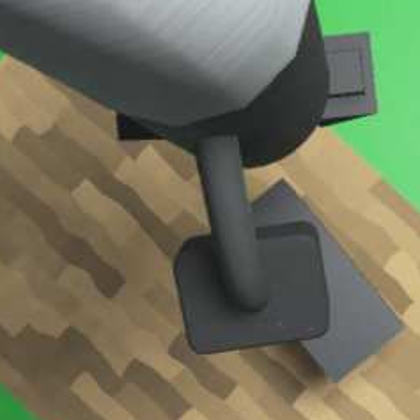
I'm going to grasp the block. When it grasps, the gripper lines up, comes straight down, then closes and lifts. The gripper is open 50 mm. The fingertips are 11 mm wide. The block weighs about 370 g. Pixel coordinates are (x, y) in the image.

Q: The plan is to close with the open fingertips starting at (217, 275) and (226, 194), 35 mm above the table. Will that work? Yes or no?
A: No
